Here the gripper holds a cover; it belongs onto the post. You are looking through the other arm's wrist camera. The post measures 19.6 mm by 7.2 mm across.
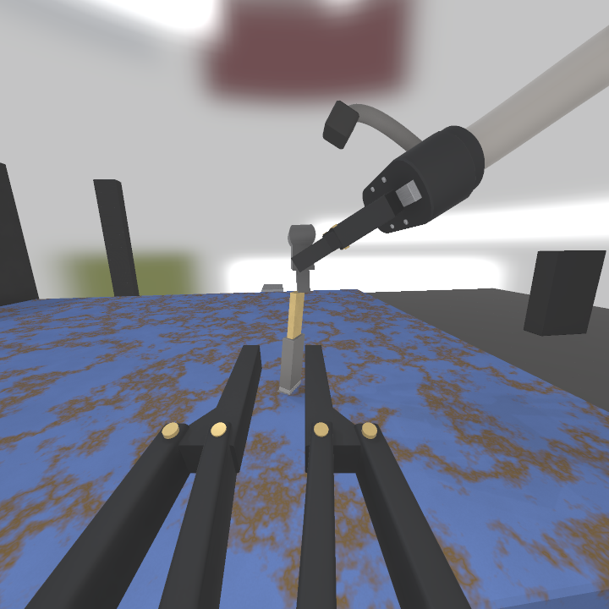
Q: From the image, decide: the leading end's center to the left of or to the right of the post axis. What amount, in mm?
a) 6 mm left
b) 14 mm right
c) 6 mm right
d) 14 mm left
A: c
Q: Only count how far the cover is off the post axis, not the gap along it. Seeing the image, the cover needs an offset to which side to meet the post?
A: The left
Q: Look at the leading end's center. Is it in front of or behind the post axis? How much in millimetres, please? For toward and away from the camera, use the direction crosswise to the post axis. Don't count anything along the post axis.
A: Can't tell exactly from this view: probably between 8 mm in front and 13 mm behind. A closer look or another angle would help.
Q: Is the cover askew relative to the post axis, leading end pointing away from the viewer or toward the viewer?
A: toward
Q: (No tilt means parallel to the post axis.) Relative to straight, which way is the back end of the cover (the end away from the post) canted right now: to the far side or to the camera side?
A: Far side
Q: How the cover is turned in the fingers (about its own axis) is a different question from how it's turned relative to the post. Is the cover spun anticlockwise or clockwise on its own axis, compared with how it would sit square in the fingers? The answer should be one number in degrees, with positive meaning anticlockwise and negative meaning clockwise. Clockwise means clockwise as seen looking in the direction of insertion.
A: +3.5
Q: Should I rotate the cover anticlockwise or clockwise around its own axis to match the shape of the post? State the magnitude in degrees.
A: 32.0° clockwise
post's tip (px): x=297, y=291
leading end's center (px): x=303, y=290
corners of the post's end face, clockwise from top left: x=290, y=292, x=299, y=289, x=304, y=290, x=296, y=293
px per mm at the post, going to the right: 0.9
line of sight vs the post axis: 77.5°
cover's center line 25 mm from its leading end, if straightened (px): x=305, y=267
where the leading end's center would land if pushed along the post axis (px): x=303, y=292
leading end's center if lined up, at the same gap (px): x=297, y=289
